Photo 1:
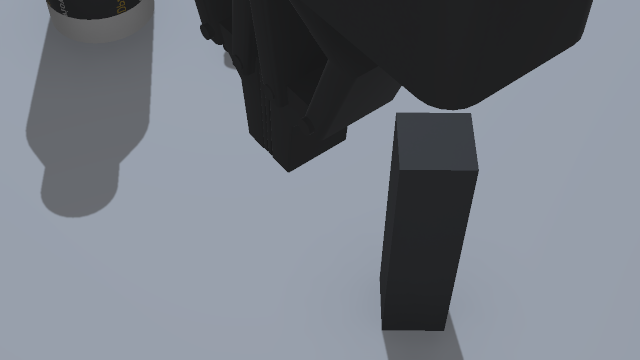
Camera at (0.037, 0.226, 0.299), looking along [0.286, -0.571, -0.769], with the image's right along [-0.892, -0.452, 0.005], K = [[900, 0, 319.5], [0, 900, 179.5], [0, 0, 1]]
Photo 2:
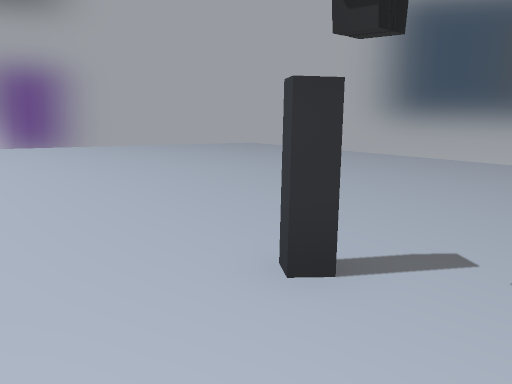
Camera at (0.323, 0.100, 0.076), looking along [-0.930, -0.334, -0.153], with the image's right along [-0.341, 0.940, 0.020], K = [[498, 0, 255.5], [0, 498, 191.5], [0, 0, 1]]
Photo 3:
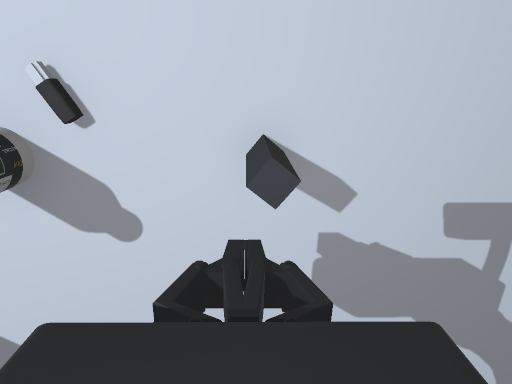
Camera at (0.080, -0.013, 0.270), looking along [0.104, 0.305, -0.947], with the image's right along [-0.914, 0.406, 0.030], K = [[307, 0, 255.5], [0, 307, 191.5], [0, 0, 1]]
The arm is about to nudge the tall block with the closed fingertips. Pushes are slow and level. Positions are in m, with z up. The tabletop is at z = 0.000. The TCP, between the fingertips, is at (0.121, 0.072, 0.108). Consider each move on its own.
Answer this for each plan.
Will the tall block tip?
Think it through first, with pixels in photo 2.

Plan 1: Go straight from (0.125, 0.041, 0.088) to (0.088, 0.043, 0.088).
Center of mass: (309, 176)
Path: (285, 86) to (312, 91)
The push is 0.088 m up, and the edge of the base is 0.014 m past the center of mass.
Tipping takes table friction over about 0.2, and most tables have more.
Answer: Yes

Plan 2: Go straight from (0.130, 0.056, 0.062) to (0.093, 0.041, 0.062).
Center of mass: (309, 176)
Path: (315, 153) to (304, 146)
The push is 0.062 m up, and the edge of the base is 0.013 m past the center of mass.
Tipping takes table friction over about 0.2, and most tables have more.
Answer: Yes
